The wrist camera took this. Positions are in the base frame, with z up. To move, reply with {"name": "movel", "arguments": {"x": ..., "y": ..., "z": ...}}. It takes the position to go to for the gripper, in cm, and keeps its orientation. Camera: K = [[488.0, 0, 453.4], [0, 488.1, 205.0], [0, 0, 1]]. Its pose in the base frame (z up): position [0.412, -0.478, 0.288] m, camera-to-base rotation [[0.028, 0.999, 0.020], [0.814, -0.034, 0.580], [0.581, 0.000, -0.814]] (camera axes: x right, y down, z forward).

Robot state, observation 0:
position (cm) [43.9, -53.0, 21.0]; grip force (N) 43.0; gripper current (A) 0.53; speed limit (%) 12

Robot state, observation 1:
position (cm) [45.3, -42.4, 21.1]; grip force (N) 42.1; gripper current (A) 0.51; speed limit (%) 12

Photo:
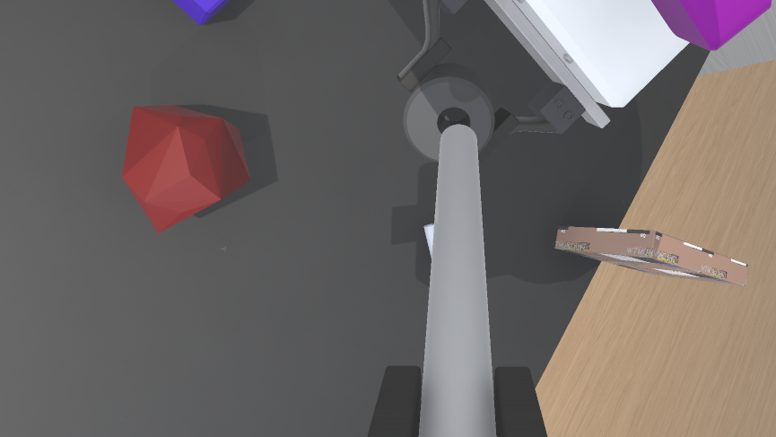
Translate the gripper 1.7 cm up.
{"name": "movel", "arguments": {"x": 45.3, "y": -42.4, "z": 22.8}}
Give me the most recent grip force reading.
42.1 N
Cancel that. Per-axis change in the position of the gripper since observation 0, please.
[1.4, 10.6, 0.1]
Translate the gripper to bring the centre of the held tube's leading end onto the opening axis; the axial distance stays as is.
{"name": "movel", "arguments": {"x": 45.7, "y": -42.4, "z": 20.8}}
